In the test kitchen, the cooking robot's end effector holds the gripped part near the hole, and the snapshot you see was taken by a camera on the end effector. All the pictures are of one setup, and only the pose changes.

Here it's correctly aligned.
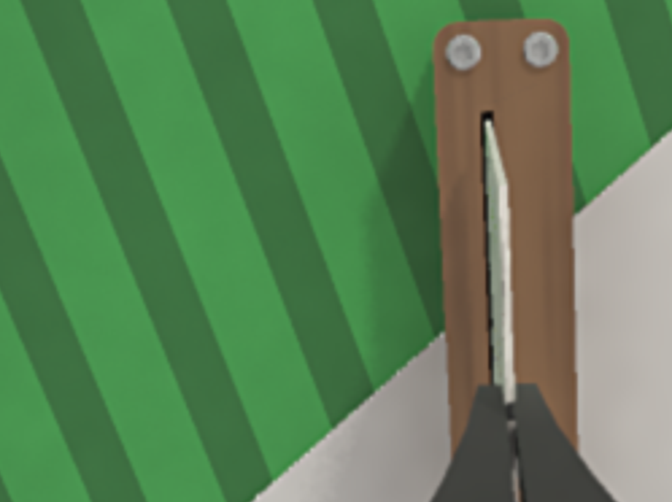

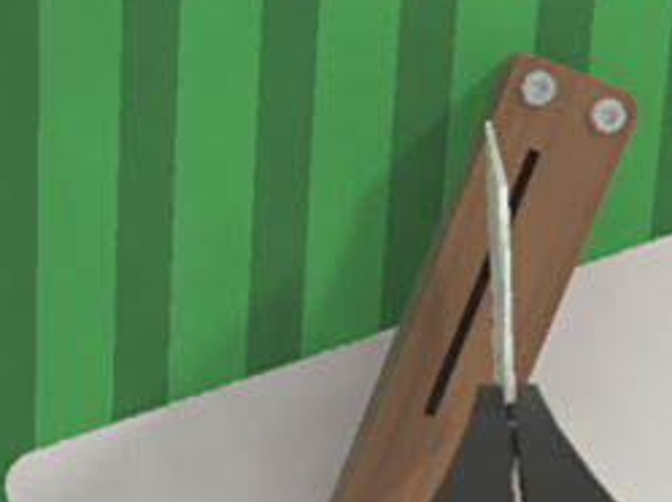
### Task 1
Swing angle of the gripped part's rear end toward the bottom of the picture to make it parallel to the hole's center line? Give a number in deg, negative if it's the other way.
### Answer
0

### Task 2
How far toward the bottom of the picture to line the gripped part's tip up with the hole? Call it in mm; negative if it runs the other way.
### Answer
5.4

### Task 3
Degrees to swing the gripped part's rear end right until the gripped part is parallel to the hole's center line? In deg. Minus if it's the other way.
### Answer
2
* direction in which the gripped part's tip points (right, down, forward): [0.00, -0.19, 0.98]

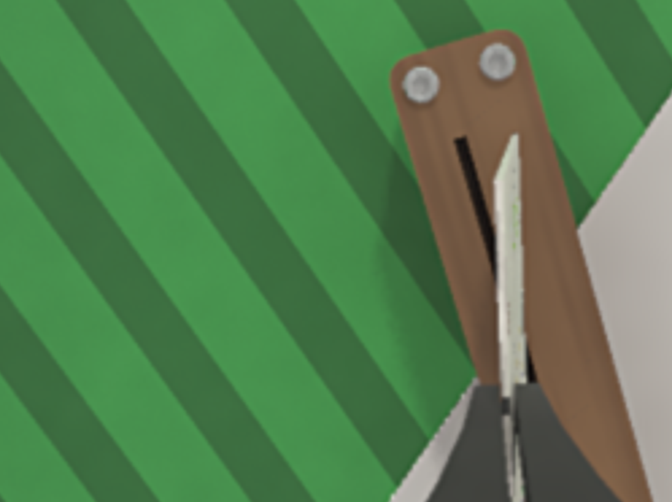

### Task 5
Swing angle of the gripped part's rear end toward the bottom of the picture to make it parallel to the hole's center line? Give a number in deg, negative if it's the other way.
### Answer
1

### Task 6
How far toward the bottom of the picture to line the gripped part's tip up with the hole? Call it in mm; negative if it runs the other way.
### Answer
0.5

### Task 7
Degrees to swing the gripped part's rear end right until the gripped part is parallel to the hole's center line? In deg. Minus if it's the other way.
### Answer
2
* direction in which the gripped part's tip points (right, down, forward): [0.06, -0.16, 0.99]

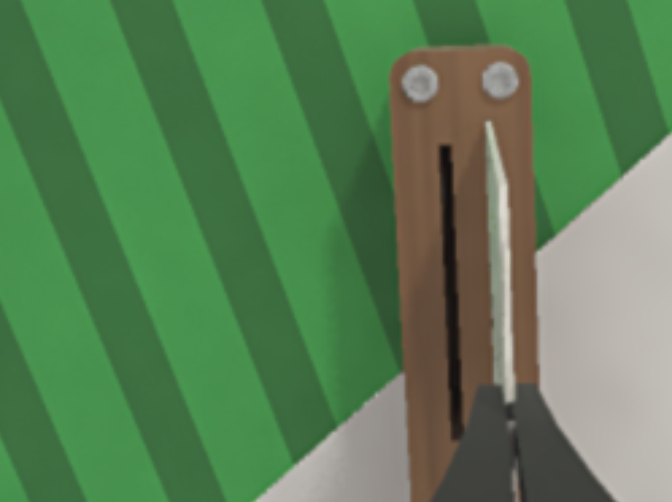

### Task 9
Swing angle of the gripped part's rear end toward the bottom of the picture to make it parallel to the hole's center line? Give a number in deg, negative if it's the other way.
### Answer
0

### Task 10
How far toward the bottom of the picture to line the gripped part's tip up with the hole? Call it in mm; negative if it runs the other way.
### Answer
5.1

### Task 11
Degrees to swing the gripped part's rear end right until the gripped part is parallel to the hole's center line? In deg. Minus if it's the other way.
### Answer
0
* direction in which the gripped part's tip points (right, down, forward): [0.00, -0.19, 0.98]
